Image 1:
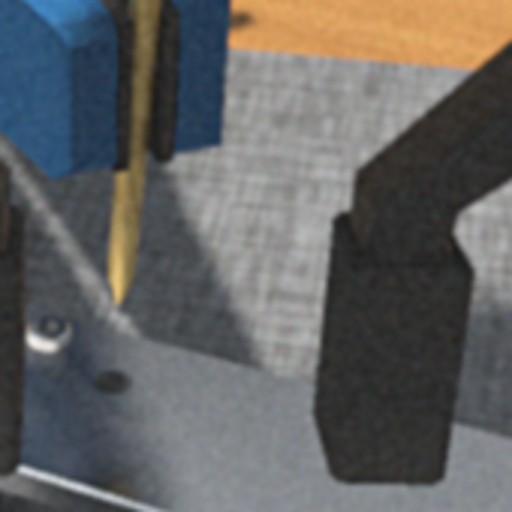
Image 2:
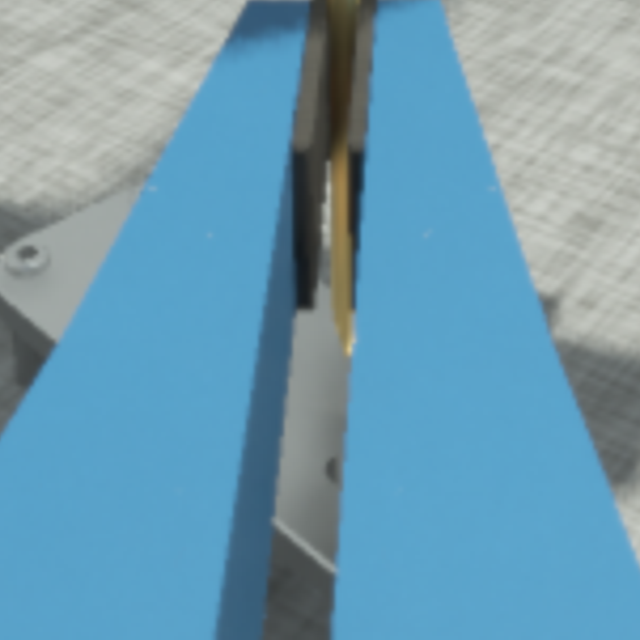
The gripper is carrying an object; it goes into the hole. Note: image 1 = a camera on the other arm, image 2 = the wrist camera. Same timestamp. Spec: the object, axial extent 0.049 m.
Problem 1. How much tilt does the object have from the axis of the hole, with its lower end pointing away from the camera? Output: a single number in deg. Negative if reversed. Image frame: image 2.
-8
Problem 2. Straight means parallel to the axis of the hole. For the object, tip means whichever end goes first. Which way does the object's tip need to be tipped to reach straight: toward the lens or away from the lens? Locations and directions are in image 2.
Away from the lens, by 8°.
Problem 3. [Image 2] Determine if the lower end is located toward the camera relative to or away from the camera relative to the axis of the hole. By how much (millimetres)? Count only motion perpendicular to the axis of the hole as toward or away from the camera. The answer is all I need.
1.6 mm away
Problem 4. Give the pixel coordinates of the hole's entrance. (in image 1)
(113, 382)
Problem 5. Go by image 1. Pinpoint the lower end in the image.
(118, 303)
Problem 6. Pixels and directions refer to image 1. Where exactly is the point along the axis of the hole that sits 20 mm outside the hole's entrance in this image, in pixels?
(114, 249)
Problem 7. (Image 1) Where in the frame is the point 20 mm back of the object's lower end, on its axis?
(130, 170)
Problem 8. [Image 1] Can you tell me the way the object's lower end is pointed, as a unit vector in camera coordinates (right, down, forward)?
[-0.03, 0.69, 0.72]
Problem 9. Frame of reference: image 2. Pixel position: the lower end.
(347, 356)
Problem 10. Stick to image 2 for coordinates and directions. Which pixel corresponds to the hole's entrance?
(347, 469)
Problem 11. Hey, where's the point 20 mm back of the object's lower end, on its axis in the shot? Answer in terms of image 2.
(345, 180)
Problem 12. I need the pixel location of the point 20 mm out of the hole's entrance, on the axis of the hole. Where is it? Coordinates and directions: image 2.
(345, 311)
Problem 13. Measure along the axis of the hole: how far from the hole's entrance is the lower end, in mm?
13.3 mm
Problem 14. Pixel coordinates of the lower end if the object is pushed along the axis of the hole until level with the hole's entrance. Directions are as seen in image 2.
(348, 458)
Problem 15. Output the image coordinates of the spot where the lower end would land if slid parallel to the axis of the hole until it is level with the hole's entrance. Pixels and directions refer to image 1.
(117, 389)
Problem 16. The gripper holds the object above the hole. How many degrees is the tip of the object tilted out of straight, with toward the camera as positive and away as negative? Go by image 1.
-7°
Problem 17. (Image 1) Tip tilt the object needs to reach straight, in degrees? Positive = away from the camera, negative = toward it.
-7°
